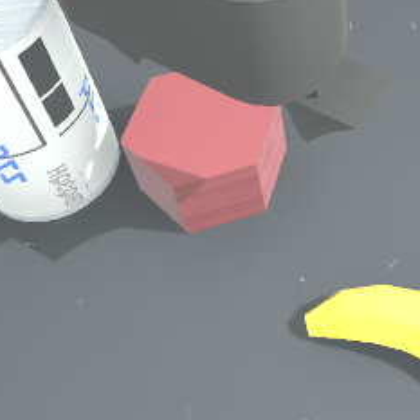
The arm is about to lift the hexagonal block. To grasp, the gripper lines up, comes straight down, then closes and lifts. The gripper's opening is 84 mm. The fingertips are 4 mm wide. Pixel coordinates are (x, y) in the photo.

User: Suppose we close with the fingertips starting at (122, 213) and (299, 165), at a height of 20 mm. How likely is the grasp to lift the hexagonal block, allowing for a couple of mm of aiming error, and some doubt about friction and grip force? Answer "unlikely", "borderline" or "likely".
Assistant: borderline
